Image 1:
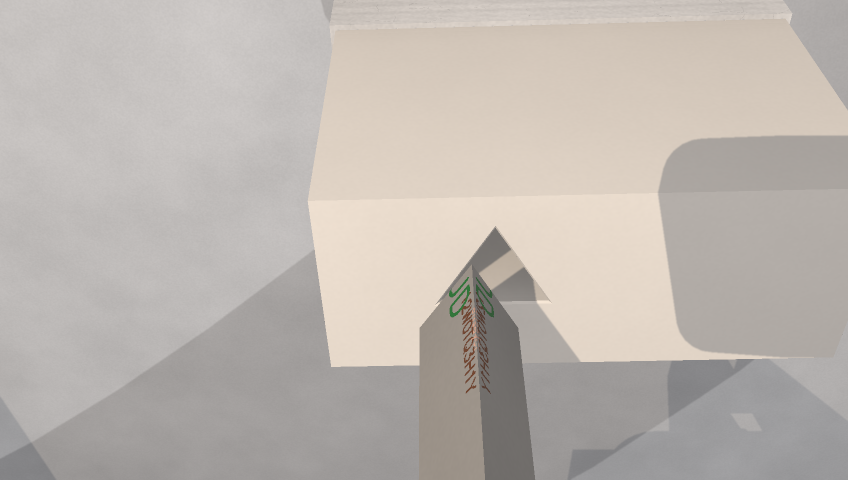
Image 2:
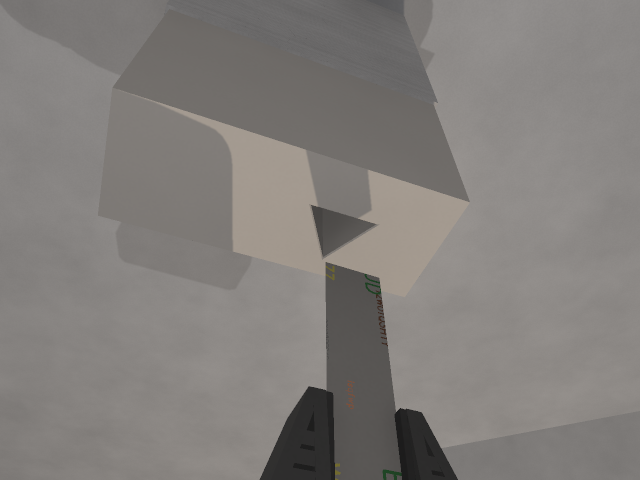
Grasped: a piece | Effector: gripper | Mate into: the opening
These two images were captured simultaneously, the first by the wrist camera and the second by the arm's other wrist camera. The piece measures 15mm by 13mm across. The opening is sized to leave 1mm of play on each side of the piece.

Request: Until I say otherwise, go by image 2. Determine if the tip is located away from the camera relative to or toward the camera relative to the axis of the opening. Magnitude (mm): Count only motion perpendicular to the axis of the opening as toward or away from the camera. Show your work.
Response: Image 2: tip at (345, 281), opening at (336, 230)
Image 1: tip at (469, 307), opening at (494, 279)
Let g be the gap along the axis, d the offset away from image 2's camera, and s the offset to the right in image 2
s ≈ 1.8 mm
In image 2 it looks 13.2 mm out along the axis: 0.63 g + 0.77 d - 0.01 s = 13.2
In image 1 it looks 3.8 mm out along the axis: 0.68 g - 0.69 d + 0.24 s = 3.8
Solving: g = 12.2 mm, d = 7.2 mm
So: Away, 7.2 mm

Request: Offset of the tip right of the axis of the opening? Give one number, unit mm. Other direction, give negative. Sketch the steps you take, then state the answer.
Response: Tip at (345, 281), opening at (336, 230)
Gap along the axis ≈ 12.2 mm
Pushed straight in, it lands at (344, 249)
Its miss has a component of 6.5 px right
Scale that way ≈ 3.68 px/mm
Offset = 6.5 / 3.68 = 1.8 mm
So: +1.8

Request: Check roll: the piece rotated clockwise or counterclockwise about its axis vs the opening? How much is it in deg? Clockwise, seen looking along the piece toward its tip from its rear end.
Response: Clockwise, 2°
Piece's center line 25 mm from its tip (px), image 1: (477, 445)
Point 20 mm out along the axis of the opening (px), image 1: (502, 372)
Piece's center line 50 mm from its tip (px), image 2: (356, 473)
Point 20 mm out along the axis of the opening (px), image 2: (338, 283)
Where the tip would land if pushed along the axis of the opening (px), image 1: (466, 253)
